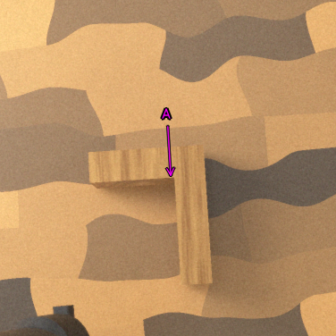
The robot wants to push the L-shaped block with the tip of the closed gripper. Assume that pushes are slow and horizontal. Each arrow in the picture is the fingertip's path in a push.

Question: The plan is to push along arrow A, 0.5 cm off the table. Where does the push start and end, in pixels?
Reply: From [167, 126] to [170, 175]

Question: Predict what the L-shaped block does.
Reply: It slides along with almost no turn.
